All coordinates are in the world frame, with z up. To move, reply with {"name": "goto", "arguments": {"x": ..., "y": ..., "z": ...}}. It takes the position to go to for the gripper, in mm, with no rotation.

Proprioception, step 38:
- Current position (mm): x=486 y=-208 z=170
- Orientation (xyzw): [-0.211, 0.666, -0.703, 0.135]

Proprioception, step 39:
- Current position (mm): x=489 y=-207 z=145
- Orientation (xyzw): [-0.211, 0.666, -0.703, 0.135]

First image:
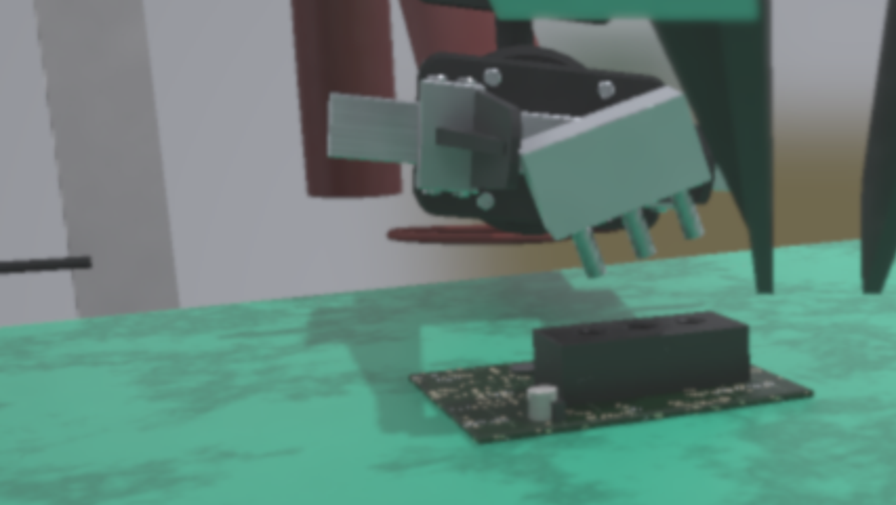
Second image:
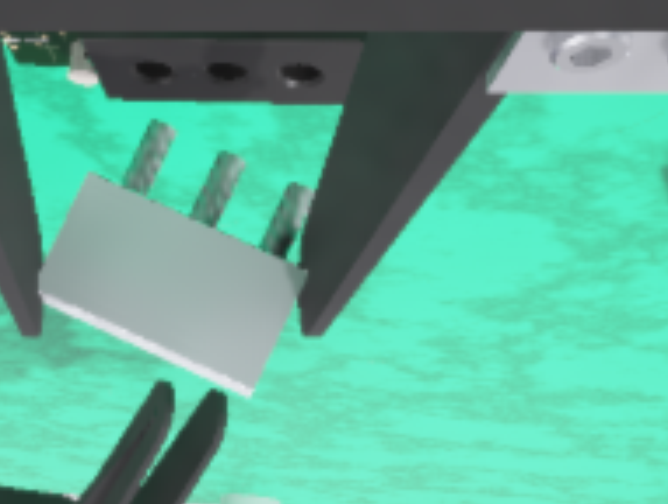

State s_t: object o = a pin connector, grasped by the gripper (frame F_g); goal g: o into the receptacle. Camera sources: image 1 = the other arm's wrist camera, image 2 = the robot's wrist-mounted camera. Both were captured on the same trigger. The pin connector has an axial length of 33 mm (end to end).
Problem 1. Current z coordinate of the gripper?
145
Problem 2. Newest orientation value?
[-0.211, 0.666, -0.703, 0.135]
